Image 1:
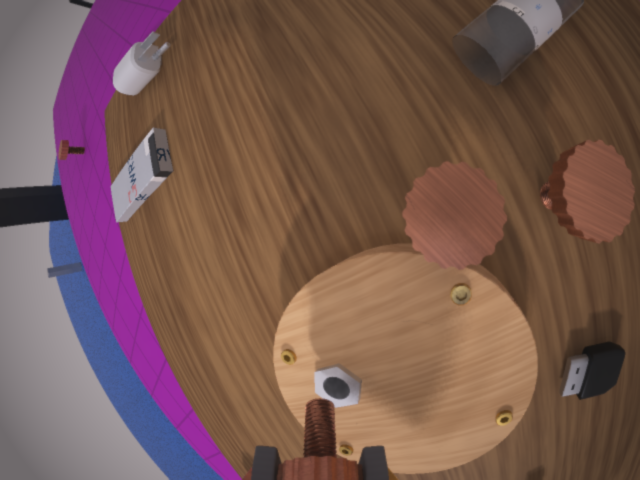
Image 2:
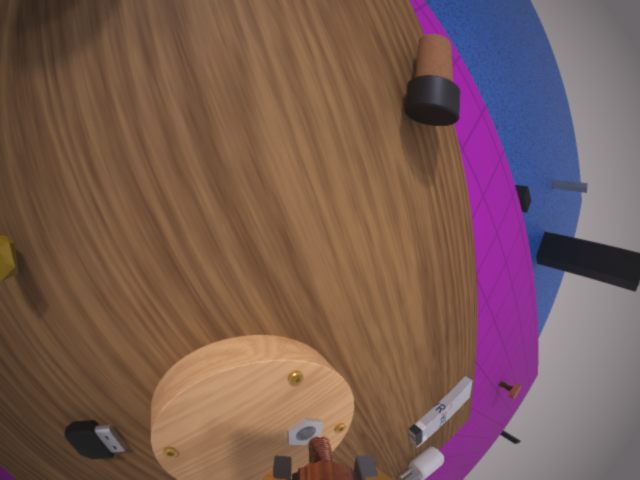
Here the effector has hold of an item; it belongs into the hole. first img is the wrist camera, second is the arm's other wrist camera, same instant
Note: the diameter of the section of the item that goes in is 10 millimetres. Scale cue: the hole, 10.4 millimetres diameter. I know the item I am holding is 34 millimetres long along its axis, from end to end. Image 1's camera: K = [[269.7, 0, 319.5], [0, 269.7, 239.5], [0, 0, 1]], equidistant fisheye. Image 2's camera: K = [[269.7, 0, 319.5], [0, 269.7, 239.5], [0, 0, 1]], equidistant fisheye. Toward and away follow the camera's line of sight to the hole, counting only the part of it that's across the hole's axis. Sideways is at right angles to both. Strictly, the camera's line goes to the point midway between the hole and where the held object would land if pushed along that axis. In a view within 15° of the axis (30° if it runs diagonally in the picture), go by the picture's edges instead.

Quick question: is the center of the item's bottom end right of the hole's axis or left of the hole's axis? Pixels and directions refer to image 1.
Left

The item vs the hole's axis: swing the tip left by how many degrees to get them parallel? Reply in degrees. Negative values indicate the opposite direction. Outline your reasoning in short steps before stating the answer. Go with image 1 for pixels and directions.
Tip at [320, 405]
20 mm back along its center line: [320, 457]
If it were straight, that would be at [290, 444]
The difference has a component of 32.0 px right
At about 3.4 px/mm, that's 32.0 / 3.4 = 9.4 mm
Its tail end leans asin(9.4 / 20) = 28° that way, so its tip points left
Final answer: -28

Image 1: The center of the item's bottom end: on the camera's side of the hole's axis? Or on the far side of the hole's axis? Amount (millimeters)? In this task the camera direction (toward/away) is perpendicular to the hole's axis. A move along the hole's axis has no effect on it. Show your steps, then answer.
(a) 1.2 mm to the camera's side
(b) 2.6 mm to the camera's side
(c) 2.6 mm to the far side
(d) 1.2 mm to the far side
Image 1: tip at [320, 405], hole at [336, 388]
Image 2: tip at [319, 443], hole at [306, 433]
Let g be the gap along the axis, d the offset away from image 1's camera, and s the offset to the right in image 1
s ≈ -1.1 mm
In image 1 it looks 8.1 mm out along the axis: 0.69 g + 0.73 d + 0.01 s = 8.1
In image 2 it looks 6.9 mm out along the axis: 0.83 g - 0.39 d - 0.39 s = 6.9
Solving: g = 9.0 mm, d = 2.6 mm
Final answer: c
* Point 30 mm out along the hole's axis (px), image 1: [294, 444]
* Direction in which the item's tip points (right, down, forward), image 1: [0.00, -0.35, 0.94]
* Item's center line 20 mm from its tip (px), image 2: [322, 473]
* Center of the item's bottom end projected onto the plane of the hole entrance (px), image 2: [310, 429]
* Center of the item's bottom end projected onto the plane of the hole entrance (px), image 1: [330, 391]

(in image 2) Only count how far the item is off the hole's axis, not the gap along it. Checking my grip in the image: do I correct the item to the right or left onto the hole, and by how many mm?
Left, 2.7 mm

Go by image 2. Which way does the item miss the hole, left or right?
right
